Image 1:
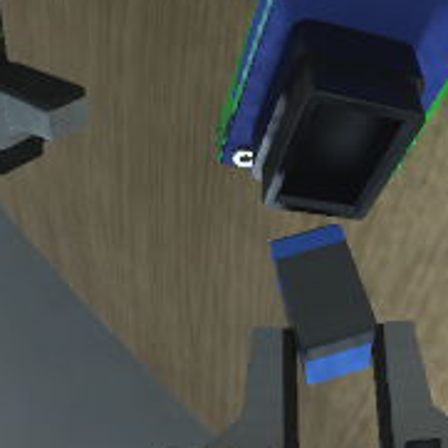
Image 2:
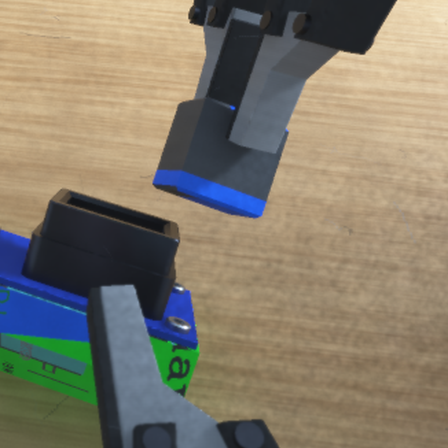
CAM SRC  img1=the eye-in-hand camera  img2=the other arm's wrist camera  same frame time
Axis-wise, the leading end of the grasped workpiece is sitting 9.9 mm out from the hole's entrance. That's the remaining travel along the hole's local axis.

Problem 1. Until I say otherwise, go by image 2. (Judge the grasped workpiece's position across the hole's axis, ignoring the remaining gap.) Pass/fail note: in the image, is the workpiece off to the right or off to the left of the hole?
Off to the right

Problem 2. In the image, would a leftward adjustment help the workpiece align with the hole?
Yes

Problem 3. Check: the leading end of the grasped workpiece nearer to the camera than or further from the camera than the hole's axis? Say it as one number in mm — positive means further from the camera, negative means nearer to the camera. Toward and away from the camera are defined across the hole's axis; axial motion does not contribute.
-0.1

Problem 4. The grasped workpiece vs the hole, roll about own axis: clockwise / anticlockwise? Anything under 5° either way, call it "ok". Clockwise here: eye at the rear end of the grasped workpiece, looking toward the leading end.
anticlockwise

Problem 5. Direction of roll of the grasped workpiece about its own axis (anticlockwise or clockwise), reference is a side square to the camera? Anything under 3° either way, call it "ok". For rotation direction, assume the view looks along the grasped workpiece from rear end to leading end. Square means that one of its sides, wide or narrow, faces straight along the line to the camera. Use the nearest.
anticlockwise

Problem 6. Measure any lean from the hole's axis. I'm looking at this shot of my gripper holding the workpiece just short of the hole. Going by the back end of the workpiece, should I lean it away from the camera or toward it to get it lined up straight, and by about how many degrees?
Toward the camera, 12.8°

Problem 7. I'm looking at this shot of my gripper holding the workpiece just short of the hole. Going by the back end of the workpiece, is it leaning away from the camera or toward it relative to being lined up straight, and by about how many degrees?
Away from the camera, 12.8°

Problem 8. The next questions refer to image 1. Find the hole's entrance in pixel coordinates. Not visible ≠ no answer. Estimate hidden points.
(339, 164)

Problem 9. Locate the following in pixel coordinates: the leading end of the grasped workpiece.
(306, 258)

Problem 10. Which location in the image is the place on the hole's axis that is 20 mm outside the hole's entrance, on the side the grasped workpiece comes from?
(350, 240)

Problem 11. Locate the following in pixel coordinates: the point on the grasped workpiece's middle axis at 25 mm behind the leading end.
(339, 356)

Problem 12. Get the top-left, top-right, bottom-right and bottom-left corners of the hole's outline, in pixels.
(321, 108), (405, 126), (354, 210), (280, 199)

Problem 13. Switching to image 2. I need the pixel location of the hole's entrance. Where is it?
(116, 211)

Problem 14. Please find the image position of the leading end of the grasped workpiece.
(204, 203)

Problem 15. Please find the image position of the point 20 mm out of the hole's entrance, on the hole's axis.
(137, 144)

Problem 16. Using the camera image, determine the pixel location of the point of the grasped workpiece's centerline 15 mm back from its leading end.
(221, 151)

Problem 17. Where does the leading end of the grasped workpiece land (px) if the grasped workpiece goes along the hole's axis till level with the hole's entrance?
(193, 236)

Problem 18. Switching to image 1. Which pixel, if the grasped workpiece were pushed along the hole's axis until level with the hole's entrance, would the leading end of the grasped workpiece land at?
(303, 223)

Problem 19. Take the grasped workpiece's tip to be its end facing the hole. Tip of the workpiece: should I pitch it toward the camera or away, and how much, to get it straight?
Away, 6.0°

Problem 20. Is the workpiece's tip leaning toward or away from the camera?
It's leaning toward the camera.

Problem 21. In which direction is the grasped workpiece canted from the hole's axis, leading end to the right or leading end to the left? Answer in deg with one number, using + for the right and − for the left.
-11.3

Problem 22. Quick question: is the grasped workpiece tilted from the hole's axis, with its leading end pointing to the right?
no

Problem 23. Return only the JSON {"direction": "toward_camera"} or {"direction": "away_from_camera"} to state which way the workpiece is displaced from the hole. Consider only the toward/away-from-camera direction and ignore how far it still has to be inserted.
{"direction": "away_from_camera"}

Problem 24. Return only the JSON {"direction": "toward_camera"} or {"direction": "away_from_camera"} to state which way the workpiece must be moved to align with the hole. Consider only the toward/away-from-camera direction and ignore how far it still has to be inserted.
{"direction": "toward_camera"}
